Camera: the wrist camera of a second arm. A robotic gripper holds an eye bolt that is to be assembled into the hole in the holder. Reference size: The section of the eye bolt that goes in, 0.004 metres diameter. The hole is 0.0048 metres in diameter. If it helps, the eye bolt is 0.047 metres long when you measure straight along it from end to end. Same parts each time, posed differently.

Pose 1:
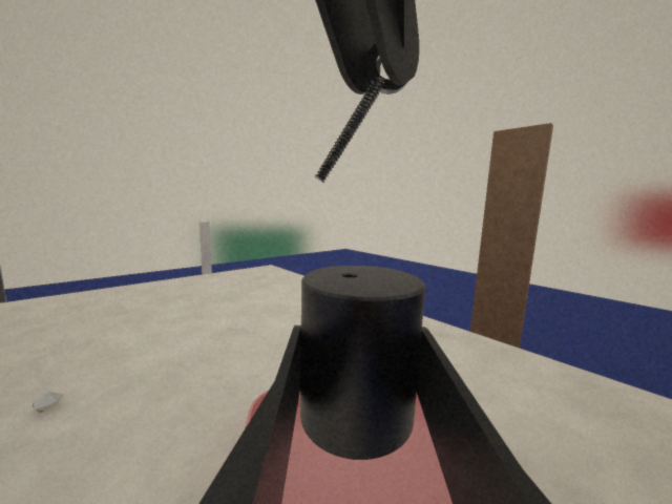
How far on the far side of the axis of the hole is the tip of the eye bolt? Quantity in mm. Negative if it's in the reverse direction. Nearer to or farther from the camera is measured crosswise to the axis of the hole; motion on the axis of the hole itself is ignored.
5.1
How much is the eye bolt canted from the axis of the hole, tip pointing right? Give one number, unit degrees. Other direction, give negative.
-31
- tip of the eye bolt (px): (319, 180)

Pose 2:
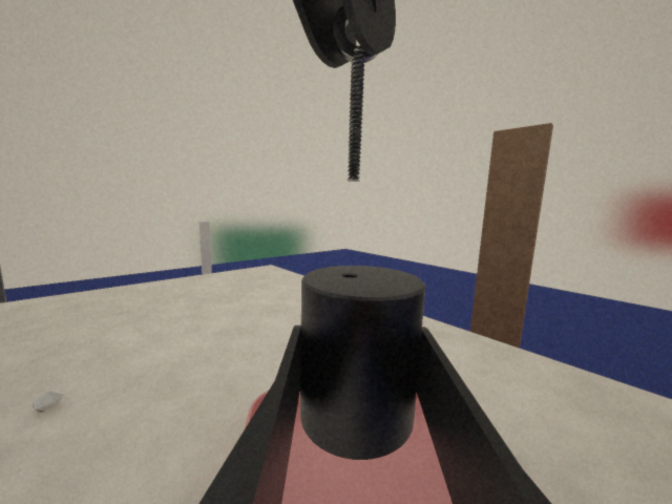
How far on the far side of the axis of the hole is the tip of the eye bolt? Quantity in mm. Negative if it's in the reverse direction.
0.0
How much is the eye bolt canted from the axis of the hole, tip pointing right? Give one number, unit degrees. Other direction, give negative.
0
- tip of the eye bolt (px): (353, 181)

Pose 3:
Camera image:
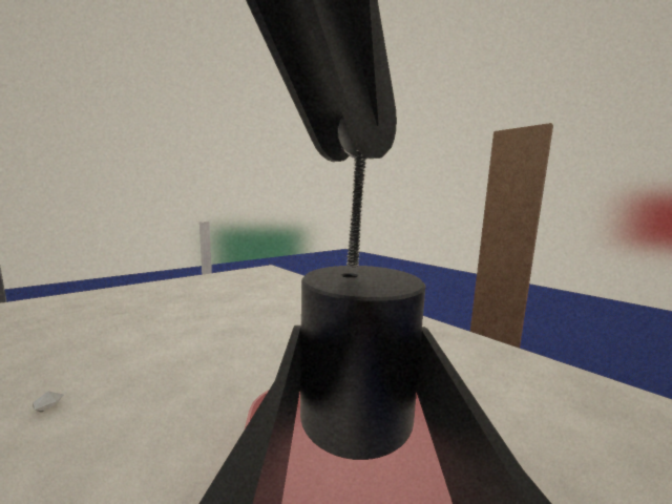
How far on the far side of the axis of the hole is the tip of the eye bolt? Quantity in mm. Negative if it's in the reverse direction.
1.2
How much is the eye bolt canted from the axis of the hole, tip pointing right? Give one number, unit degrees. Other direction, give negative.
-2
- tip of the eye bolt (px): (352, 265)

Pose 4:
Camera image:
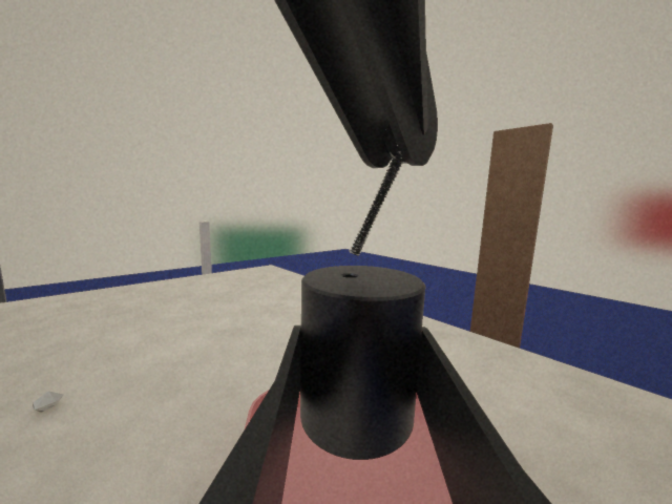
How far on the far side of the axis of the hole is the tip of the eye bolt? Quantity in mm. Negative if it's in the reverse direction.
5.8
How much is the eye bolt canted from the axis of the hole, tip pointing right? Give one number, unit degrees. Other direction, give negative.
-22
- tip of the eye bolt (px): (354, 253)

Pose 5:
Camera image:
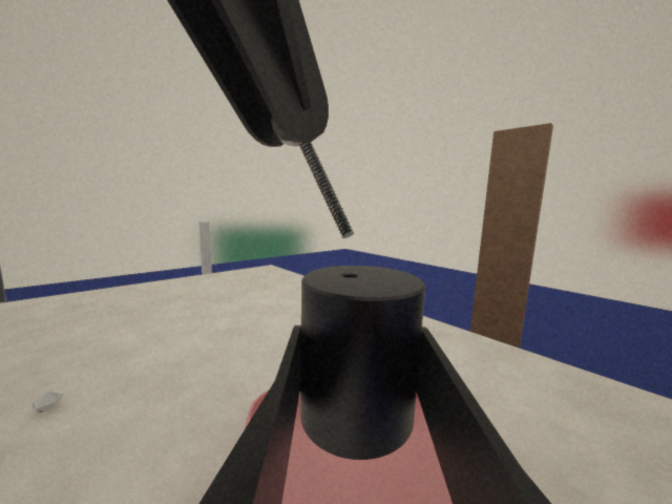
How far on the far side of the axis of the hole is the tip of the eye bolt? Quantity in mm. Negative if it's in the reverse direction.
-5.0
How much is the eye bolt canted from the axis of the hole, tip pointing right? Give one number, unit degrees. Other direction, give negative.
27
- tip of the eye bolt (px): (348, 236)

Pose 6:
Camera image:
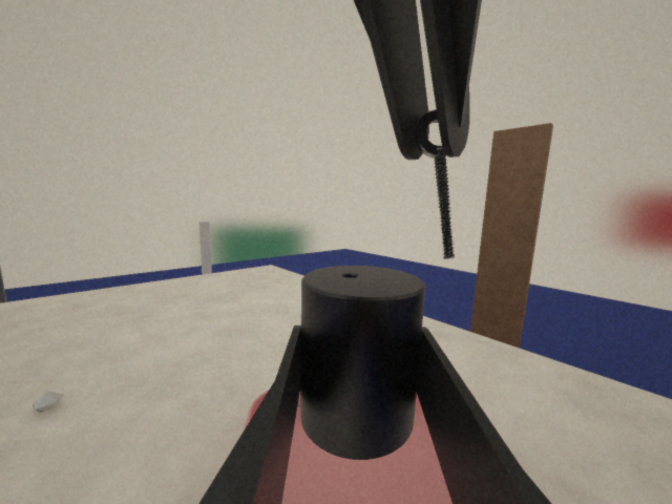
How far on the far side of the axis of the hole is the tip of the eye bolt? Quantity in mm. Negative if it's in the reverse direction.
8.8
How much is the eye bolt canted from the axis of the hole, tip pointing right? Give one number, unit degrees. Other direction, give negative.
9
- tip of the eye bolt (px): (449, 258)

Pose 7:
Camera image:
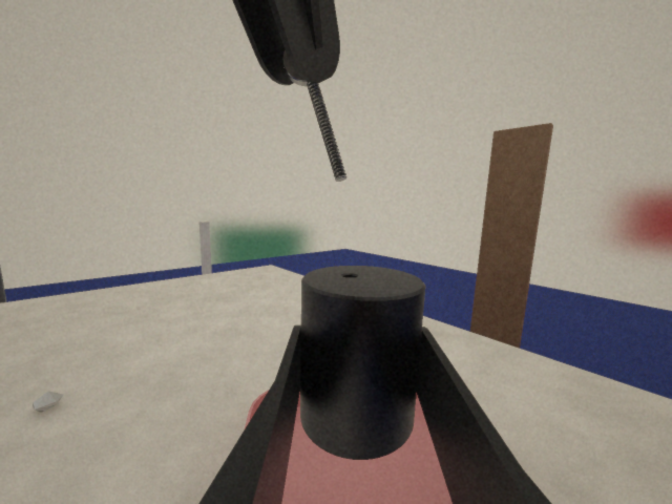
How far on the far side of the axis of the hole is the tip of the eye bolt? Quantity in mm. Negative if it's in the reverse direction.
4.4
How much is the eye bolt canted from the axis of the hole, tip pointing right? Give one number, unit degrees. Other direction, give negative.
19
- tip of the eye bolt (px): (341, 179)

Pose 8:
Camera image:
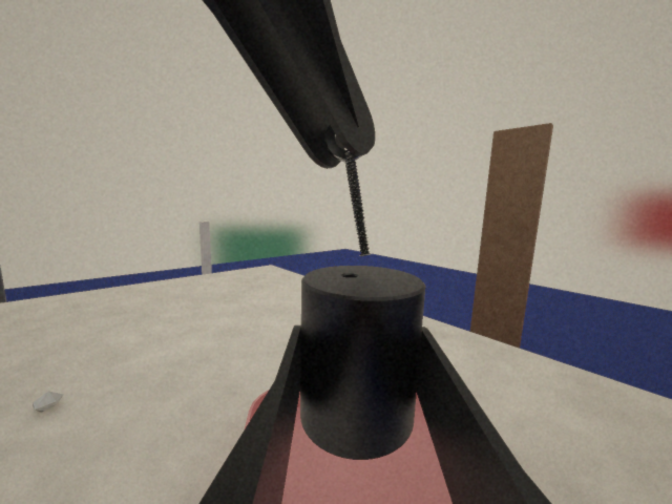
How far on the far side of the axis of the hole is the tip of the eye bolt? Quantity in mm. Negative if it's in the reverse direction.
7.6
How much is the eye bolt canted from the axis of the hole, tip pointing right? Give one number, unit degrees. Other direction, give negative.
12
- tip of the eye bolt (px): (365, 255)
